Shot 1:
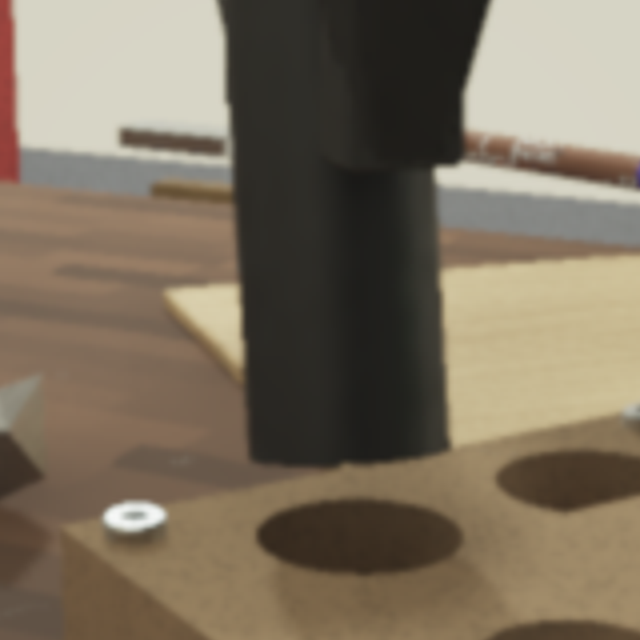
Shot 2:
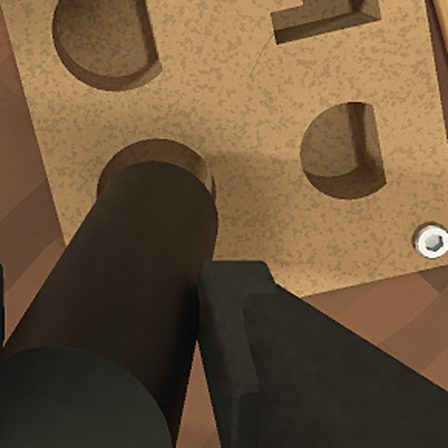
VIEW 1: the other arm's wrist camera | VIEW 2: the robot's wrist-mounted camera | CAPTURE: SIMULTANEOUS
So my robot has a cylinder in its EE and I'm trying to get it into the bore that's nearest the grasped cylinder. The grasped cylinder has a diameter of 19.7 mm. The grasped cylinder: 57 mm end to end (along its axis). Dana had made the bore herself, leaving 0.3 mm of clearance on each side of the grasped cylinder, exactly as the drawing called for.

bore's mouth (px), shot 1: [359, 534]
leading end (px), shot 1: [349, 452]
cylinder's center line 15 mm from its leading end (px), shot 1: [341, 298]
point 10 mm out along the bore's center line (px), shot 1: [360, 437]
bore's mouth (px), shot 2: [156, 196]
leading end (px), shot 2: [156, 220]
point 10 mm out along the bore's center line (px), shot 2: [160, 218]
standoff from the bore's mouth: 8.4 mm
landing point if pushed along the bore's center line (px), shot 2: [153, 201]
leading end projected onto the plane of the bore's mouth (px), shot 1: [349, 534]

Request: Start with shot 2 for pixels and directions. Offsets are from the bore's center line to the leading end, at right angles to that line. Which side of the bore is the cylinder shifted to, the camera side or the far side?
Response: The far side, 0.8 mm.

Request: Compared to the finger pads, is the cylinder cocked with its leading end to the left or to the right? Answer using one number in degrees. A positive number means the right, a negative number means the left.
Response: 12

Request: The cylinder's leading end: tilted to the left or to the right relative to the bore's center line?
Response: right

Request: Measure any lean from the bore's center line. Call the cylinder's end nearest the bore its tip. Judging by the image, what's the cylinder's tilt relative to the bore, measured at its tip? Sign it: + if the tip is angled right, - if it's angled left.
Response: 12°

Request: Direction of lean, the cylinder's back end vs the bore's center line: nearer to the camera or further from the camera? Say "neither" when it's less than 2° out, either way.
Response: nearer

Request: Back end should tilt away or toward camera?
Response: away
